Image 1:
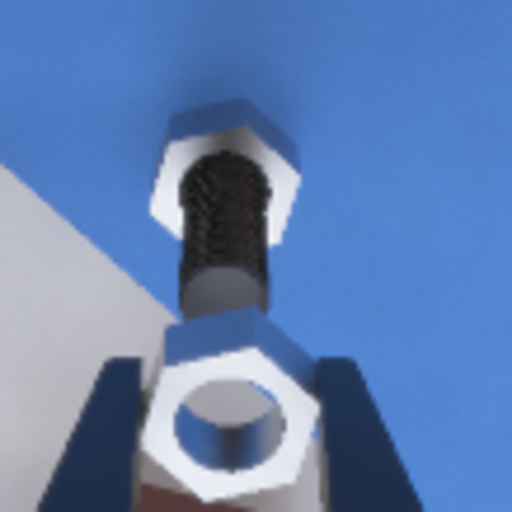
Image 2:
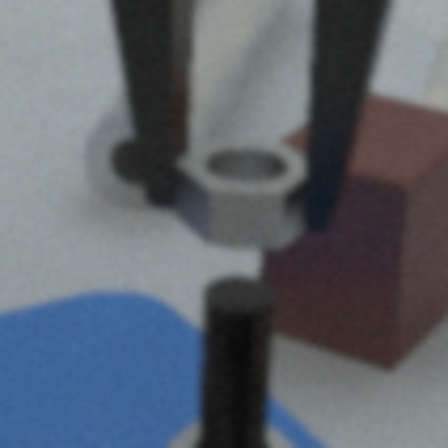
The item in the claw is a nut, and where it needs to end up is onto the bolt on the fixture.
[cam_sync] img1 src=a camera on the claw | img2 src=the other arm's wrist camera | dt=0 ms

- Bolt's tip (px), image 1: [223, 304]
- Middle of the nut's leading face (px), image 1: [229, 379]
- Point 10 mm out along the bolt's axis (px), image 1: [223, 367]
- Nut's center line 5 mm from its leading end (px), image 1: [229, 413]
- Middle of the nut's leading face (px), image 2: [243, 222]
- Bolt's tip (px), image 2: [238, 291]
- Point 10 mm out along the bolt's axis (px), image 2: [242, 208]
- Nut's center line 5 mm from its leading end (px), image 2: [245, 180]
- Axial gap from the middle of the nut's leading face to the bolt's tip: 7 mm
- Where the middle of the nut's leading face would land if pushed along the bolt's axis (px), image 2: [241, 277]
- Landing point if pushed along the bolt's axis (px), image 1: [229, 335]

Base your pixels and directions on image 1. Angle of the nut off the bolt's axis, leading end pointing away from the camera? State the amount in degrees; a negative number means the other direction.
0

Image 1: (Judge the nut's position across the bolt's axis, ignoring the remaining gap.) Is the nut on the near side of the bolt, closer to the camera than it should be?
No

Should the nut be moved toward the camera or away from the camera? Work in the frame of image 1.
toward the camera

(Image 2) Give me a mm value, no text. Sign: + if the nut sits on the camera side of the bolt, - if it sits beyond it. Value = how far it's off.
-3
